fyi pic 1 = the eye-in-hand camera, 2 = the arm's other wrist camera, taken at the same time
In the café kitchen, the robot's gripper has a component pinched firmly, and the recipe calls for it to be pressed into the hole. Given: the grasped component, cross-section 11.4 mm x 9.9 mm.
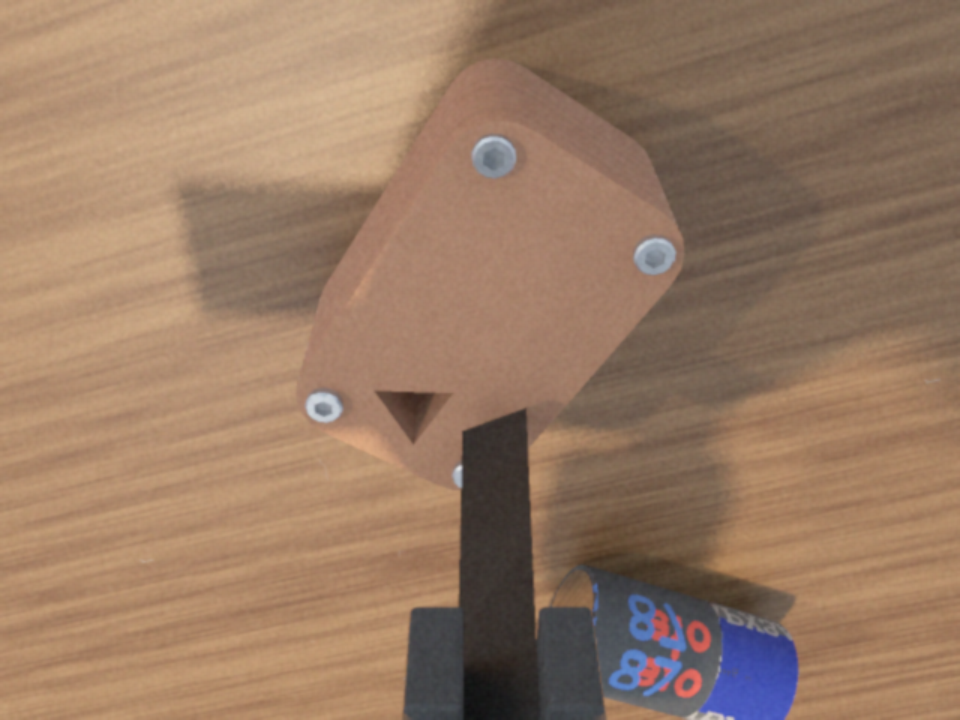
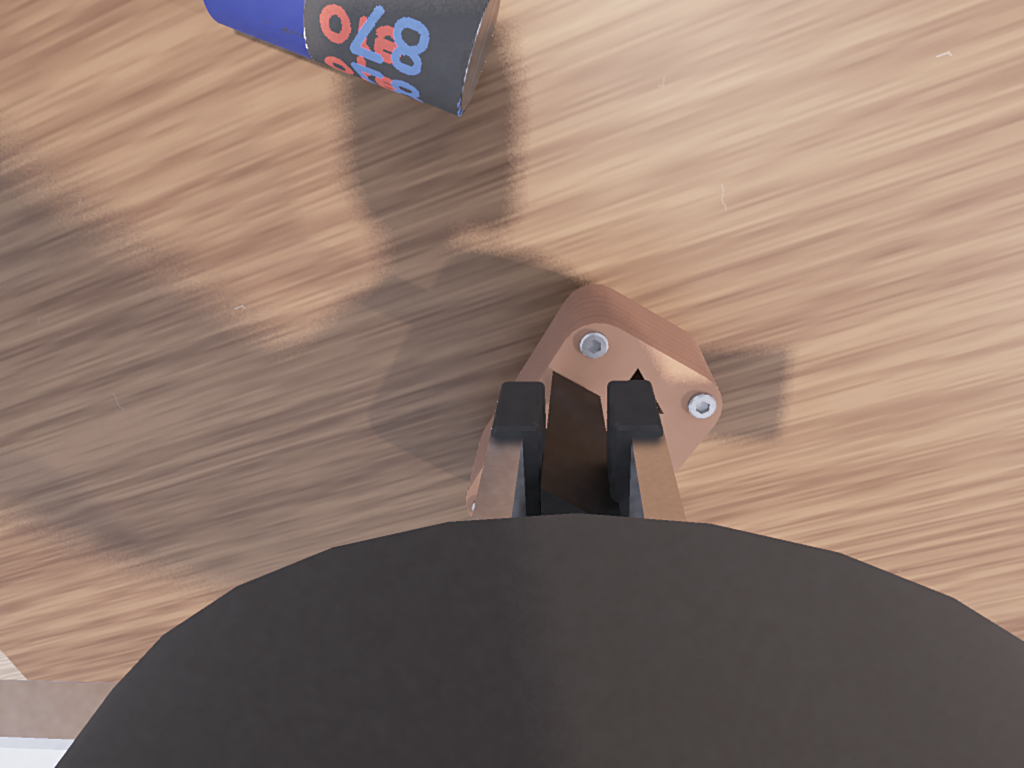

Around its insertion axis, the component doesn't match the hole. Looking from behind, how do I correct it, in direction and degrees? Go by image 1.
Clockwise by 32°

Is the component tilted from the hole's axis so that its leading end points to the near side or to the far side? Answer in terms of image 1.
Near side

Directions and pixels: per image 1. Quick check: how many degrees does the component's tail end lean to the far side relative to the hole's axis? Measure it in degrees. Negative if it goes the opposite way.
11

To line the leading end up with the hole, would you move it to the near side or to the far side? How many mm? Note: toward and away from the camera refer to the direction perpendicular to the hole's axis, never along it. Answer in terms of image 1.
Near side, 1.7 mm

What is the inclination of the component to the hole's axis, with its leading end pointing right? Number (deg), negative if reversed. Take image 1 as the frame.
0
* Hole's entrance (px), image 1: (413, 410)
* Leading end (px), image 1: (503, 431)
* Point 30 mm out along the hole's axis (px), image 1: (401, 549)
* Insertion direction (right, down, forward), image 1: [-0.01, -0.58, 0.82]
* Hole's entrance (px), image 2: (635, 398)
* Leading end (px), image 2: (568, 396)
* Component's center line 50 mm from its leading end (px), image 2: (568, 491)
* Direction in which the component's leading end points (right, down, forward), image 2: [0.08, -0.24, 0.97]
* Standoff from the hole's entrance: 2.8 mm
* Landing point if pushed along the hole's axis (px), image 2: (568, 390)
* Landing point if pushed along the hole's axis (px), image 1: (503, 420)

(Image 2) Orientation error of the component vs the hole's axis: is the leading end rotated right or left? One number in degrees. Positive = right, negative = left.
-1

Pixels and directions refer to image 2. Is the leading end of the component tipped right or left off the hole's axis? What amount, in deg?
Left, 1°

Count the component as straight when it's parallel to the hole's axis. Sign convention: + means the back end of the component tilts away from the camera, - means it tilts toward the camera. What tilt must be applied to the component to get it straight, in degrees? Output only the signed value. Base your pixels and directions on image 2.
+11

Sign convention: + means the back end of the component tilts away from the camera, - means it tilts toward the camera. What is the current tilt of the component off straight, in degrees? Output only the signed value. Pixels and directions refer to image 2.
-11
